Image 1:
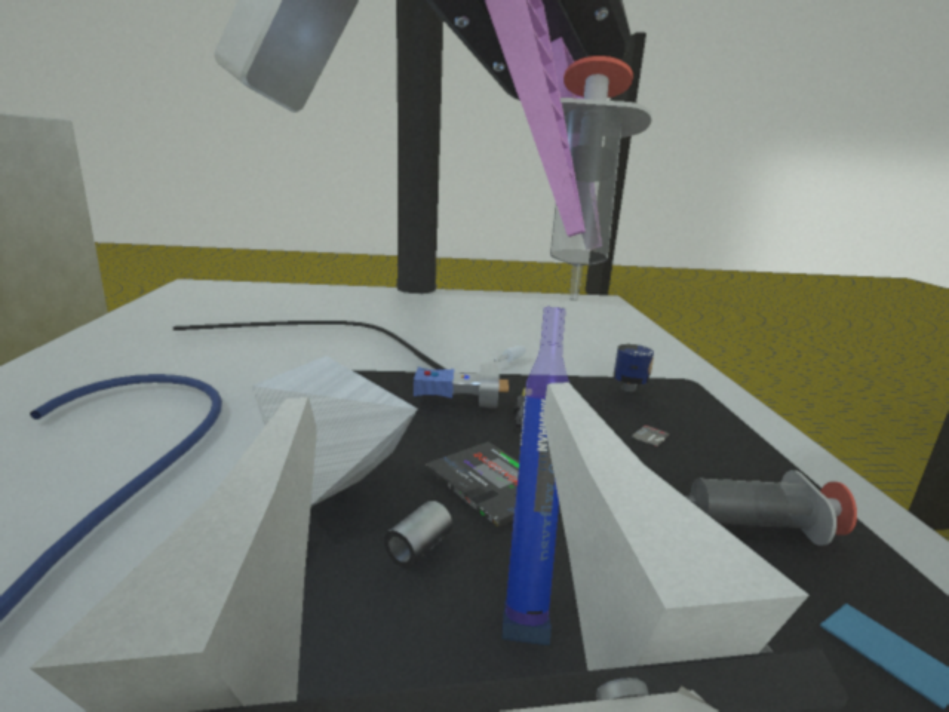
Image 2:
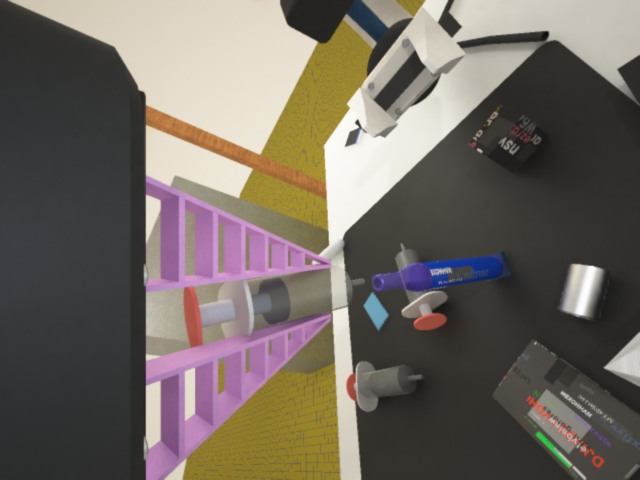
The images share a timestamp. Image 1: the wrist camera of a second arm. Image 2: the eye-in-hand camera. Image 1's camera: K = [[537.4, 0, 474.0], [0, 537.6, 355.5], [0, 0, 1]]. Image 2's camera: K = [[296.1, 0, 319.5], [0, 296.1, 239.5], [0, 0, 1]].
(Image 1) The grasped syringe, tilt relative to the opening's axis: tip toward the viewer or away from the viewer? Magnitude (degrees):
4 degrees toward
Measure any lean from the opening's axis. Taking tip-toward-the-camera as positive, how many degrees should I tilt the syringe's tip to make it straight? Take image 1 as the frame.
-4 degrees
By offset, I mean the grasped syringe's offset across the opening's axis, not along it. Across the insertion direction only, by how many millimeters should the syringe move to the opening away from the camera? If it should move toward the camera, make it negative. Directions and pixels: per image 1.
+2 mm
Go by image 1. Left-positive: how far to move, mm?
7 mm
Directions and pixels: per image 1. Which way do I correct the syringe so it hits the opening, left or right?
left
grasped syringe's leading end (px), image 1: (573, 299)
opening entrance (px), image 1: (554, 307)
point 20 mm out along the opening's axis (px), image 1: (559, 253)
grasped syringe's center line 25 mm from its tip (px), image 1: (581, 231)
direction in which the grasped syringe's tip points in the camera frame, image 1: [-0.11, 0.99, -0.05]
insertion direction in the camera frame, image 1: [-0.09, 1.00, 0.01]
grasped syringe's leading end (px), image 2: (363, 281)
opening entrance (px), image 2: (377, 283)
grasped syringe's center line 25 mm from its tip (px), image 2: (323, 290)
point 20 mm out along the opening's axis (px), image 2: (345, 287)
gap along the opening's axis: 3 mm
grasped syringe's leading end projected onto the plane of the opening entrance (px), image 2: (367, 280)
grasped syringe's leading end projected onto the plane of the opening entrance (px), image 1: (573, 308)
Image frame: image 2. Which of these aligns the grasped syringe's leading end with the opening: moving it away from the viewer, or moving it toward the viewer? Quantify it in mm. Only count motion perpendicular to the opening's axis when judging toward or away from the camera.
7 mm toward
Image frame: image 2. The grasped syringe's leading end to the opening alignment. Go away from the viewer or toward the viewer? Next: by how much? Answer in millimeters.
7 mm toward
